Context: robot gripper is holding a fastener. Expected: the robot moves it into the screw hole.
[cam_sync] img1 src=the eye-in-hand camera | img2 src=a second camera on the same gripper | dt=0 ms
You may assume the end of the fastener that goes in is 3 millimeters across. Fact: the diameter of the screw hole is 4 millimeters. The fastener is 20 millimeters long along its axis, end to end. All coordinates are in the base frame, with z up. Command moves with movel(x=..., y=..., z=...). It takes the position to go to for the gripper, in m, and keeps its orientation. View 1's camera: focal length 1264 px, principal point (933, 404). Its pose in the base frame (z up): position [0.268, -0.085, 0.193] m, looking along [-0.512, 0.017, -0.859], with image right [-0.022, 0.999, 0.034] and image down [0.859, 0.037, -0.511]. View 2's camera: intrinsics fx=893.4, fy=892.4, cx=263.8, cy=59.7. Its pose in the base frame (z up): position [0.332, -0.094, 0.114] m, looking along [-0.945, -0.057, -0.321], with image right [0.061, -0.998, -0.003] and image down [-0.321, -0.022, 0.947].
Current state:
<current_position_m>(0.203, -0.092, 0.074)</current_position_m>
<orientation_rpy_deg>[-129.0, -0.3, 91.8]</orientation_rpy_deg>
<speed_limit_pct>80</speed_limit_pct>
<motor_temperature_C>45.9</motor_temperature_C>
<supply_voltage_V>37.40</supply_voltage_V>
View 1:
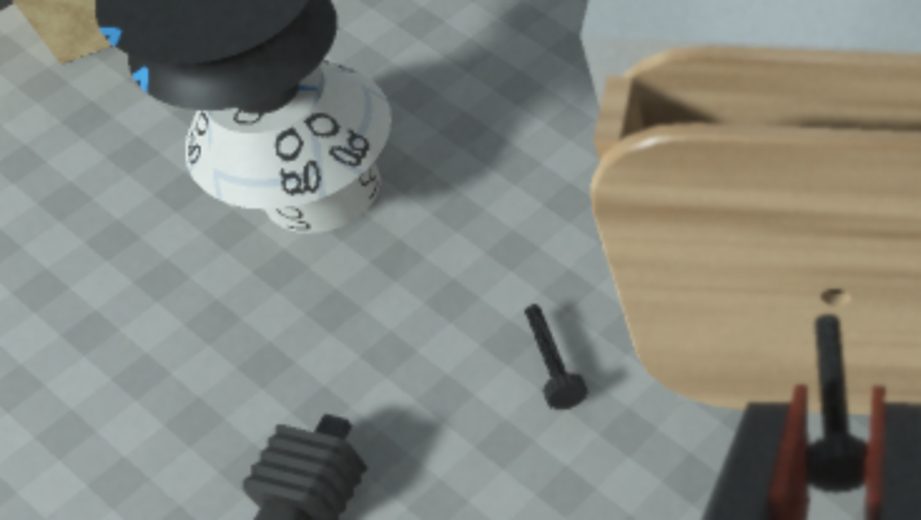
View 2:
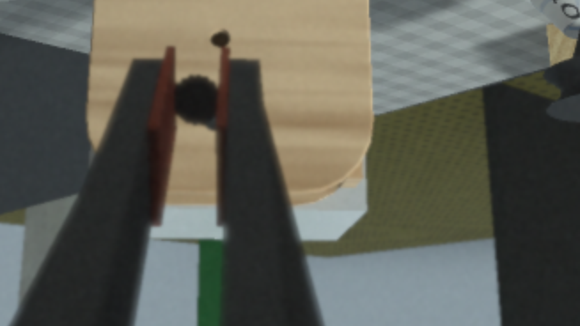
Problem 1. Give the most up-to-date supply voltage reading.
37.40 V
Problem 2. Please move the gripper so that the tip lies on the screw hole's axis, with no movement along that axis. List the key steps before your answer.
Now at (0.203, -0.092, 0.074)
Move by (0.000, -0.001, -0.022)
x: 0.203 + 0.000 = 0.203
y: -0.092 - 0.001 = -0.093
z: 0.074 - 0.022 = 0.052
Answer: movel(x=0.203, y=-0.093, z=0.052)
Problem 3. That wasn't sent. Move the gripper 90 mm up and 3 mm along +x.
movel(x=0.206, y=-0.092, z=0.164)
